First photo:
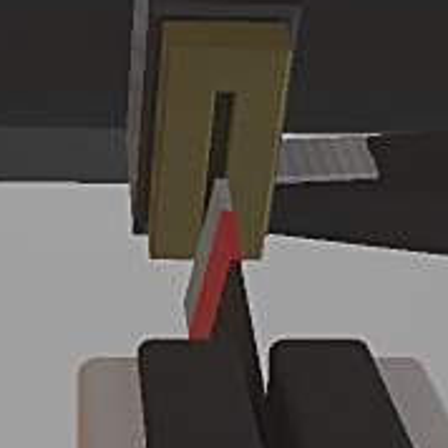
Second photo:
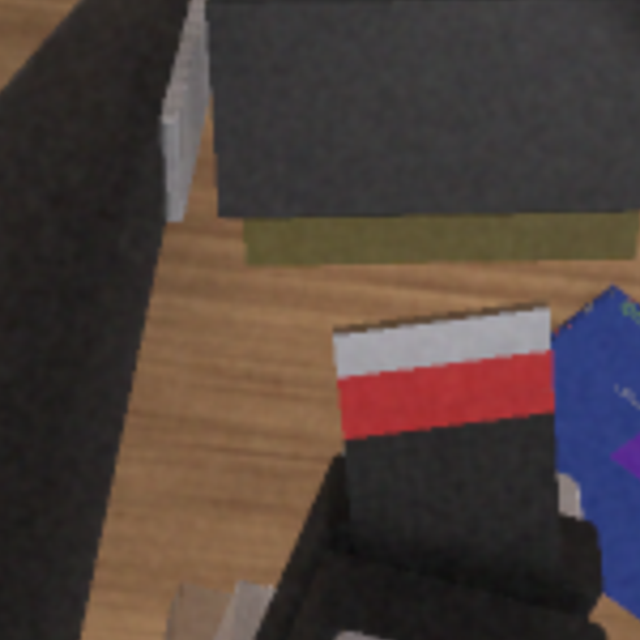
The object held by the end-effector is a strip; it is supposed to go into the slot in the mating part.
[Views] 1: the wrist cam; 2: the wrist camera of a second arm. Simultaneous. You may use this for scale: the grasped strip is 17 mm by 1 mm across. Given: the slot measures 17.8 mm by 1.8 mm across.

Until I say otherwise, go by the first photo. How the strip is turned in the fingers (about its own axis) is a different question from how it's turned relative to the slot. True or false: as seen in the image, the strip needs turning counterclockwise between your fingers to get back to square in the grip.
True
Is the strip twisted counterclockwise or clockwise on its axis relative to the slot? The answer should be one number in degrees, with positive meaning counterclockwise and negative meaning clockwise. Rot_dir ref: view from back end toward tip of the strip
-6
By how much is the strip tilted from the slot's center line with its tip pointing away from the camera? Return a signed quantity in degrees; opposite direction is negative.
-3
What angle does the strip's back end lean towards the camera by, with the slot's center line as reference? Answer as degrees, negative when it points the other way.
-3
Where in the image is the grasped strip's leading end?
[204, 243]
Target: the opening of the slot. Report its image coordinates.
[217, 163]
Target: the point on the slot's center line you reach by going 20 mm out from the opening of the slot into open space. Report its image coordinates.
[239, 306]
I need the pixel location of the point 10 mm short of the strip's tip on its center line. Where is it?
[217, 325]
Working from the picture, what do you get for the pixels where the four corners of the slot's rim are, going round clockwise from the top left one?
[215, 93], [234, 93], [218, 227], [201, 227]
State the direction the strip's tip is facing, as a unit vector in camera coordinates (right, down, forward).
[-0.04, -0.62, 0.78]
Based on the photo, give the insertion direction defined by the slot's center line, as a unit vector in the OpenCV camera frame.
[-0.01, -0.58, 0.82]
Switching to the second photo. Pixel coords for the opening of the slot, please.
[441, 211]
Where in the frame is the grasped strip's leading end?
[441, 317]
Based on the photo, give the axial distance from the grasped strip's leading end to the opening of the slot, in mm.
12.0 mm
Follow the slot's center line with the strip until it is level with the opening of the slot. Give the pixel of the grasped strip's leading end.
[439, 191]
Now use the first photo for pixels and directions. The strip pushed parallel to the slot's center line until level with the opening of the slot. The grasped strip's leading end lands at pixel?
[193, 161]
